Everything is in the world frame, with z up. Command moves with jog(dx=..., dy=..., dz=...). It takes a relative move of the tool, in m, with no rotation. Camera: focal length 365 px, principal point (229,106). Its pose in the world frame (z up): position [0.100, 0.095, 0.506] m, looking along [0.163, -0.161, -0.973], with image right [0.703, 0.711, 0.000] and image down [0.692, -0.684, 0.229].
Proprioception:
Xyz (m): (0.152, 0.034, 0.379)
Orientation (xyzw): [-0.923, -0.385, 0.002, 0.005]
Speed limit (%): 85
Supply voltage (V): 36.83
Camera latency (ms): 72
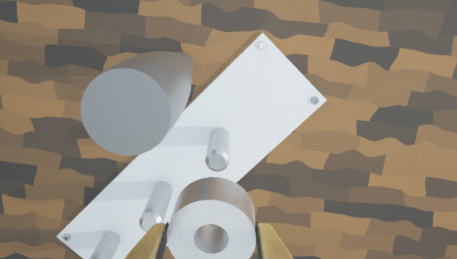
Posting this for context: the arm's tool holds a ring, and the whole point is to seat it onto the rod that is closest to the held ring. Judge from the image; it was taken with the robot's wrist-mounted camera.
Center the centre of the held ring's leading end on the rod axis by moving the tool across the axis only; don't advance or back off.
jog(dx=-0.004, dy=0.004, dz=0.000)
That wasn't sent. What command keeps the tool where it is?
jog(dx=0.000, dy=0.000, dz=0.000)
